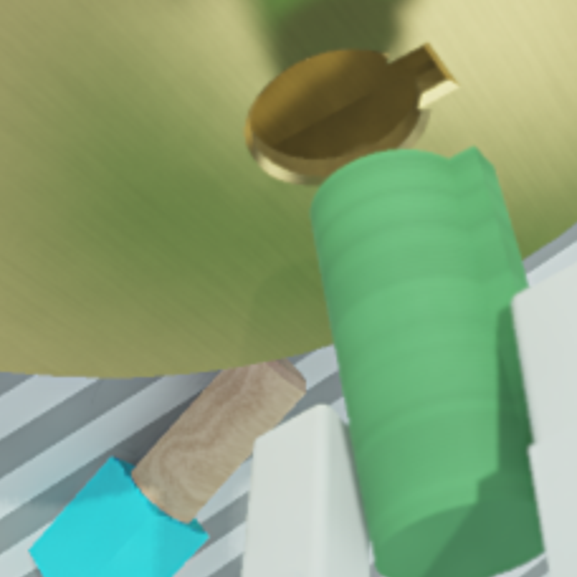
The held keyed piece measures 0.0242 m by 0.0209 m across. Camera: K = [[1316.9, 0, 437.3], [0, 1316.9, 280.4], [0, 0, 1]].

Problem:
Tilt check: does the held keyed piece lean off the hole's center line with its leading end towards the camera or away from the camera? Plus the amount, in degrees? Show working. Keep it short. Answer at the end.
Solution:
Leading end at (391, 204)
30 mm back along its center line: (437, 405)
If it were straight, that would be at (452, 398)
The difference has a component of 2.1 px away from the camera
At about 4.4 px/mm, that's 2.1 / 4.4 = 0.5 mm
Its rear end leans asin(0.5 / 30) = 1° that way, so its leading end points towards the camera
Final answer: 1° towards
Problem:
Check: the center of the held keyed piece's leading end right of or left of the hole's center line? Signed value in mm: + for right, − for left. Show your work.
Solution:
Leading end at (391, 204), hole at (339, 121)
Gap along the axis ≈ 15.7 mm
Pushed straight in, it lands at (364, 117)
Its miss has a component of 24.6 px right
Scale that way ≈ 7.45 px/mm
Offset = 24.6 / 7.45 = 3.3 mm
Final answer: +3.3
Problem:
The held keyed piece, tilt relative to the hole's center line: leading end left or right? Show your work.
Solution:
Leading end at (391, 204)
30 mm back along its center line: (437, 405)
If it were straight, that would be at (452, 398)
The difference has a component of 15.9 px left
At about 8.72 px/mm, that's 15.9 / 8.72 = 1.8 mm
Its rear end leans asin(1.8 / 30) = 3° that way, so its leading end points right
Final answer: Right
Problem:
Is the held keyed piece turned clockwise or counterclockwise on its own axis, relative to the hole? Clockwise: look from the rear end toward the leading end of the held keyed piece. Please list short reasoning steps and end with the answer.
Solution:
Across its leading end, its midline runs from (313, 245) to (472, 161)
Matched to the hole, that would run from (309, 242) to (476, 165)
So it's rolled about 4° counterclockwise
Final answer: Counterclockwise
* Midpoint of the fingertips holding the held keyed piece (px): (436, 375)
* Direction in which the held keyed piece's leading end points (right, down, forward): [-0.20, -0.80, 0.57]
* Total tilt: 4°
